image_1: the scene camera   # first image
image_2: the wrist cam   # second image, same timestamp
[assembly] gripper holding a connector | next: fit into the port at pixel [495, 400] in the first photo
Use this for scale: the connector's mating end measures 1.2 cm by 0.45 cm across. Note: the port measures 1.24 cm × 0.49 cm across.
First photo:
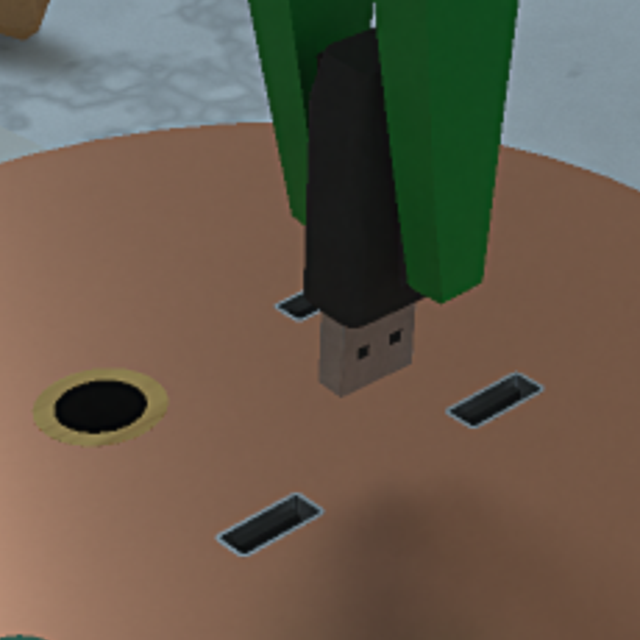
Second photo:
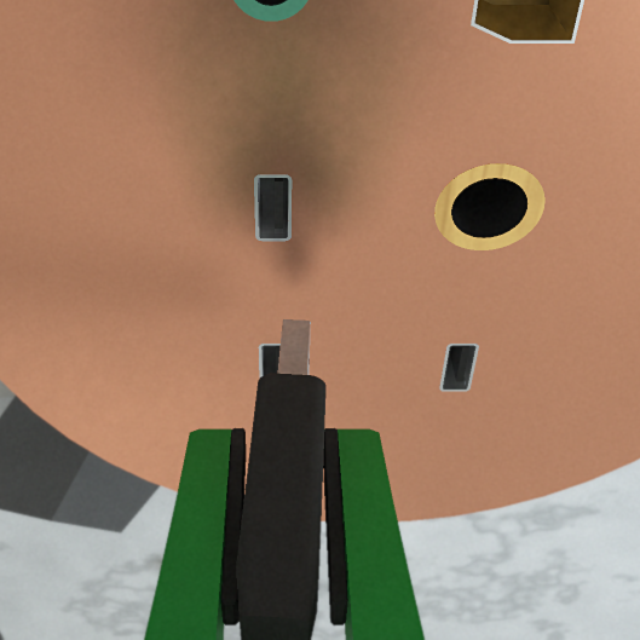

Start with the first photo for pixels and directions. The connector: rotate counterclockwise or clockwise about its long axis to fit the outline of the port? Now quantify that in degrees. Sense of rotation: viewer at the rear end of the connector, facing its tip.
0 deg
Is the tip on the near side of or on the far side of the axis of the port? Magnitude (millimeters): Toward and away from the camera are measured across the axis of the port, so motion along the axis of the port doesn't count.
near side, 9.6 mm
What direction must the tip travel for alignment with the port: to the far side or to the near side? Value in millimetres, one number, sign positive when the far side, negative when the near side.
9.6
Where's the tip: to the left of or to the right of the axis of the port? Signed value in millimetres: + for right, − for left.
-16.5
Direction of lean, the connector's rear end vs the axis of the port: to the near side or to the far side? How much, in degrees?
near side, 1 deg
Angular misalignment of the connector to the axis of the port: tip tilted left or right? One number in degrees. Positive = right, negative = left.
-4
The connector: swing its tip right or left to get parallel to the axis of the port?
right
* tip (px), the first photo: [365, 373]
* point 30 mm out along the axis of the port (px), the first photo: [493, 203]
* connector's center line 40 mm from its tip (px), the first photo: [379, 96]
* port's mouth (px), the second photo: [274, 367]
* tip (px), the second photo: [296, 343]
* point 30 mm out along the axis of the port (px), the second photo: [273, 510]
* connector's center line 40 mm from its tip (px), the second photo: [278, 585]
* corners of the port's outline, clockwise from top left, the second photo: [261, 345], [287, 345], [287, 389], [262, 389]
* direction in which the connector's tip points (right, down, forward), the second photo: [0.07, -0.63, 0.77]
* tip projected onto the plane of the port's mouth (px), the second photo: [295, 296]
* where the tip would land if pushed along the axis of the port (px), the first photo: [368, 446]
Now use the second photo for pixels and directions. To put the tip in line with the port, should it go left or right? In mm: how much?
left, 3.8 mm
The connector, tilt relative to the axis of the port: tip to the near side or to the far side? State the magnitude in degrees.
near side, 2 deg
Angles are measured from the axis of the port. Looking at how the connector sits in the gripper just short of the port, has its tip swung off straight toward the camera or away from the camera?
Its tip has swung 2° toward the camera.
